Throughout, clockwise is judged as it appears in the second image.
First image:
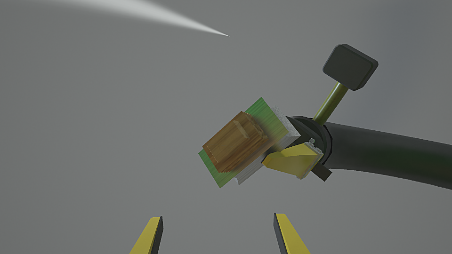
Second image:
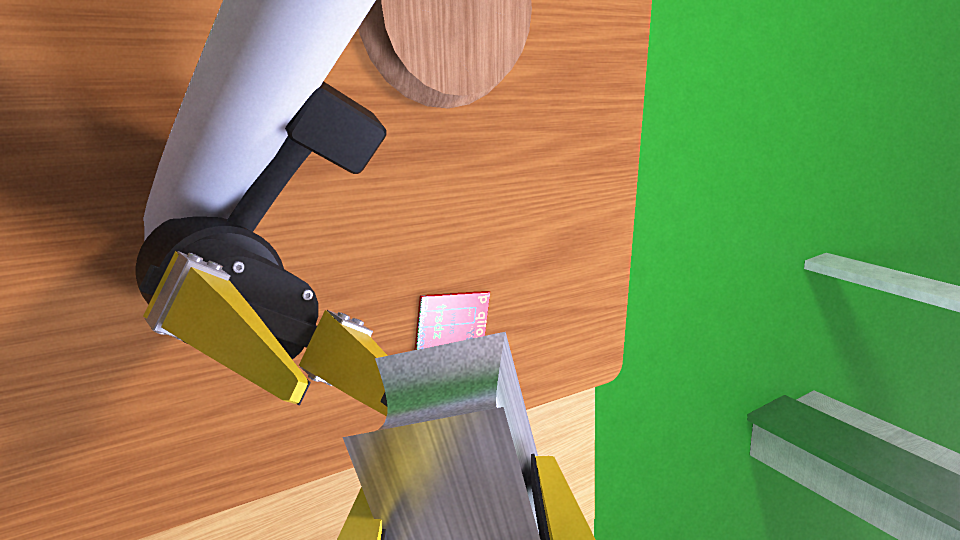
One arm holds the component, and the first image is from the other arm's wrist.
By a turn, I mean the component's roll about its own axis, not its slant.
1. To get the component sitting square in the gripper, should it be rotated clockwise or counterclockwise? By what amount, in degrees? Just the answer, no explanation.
clockwise, 14°
